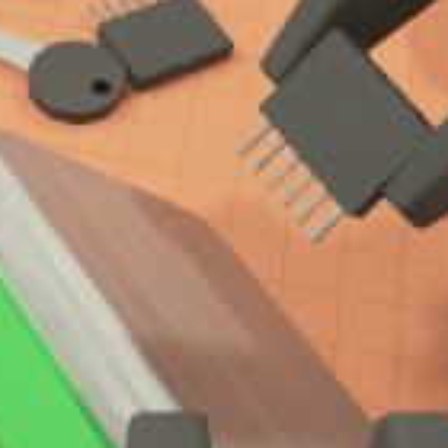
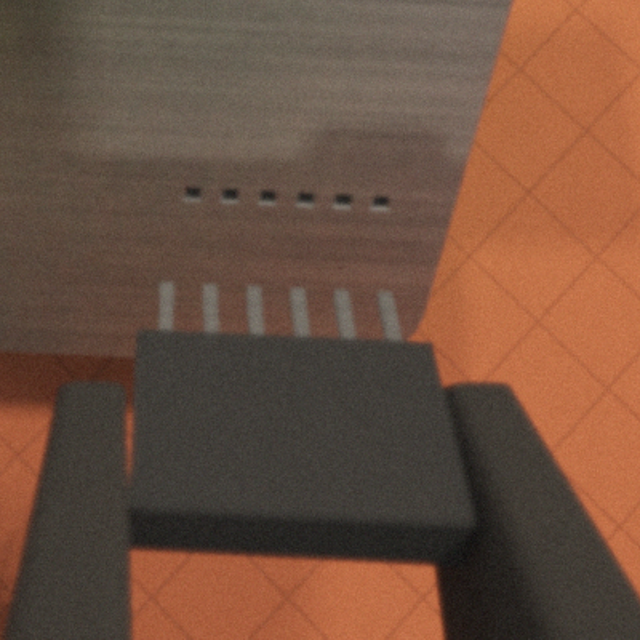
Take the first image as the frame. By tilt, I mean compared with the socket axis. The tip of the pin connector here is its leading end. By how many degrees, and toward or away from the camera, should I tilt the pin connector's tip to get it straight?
6 degrees, toward the camera.
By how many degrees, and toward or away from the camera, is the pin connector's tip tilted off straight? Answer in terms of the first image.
6 degrees, away from the camera.
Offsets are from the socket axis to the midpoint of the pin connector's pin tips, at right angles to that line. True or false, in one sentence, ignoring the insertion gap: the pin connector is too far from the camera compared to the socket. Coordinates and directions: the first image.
False, it is not too far from the camera.
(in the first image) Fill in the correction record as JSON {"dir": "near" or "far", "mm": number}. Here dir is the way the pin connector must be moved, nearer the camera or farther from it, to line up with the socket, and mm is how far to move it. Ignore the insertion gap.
{"dir": "far", "mm": 5.1}
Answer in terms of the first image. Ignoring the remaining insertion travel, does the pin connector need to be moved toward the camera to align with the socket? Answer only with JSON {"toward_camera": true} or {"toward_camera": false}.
{"toward_camera": false}
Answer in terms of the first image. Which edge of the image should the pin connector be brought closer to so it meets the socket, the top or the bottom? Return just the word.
top
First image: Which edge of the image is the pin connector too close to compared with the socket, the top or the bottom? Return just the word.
bottom
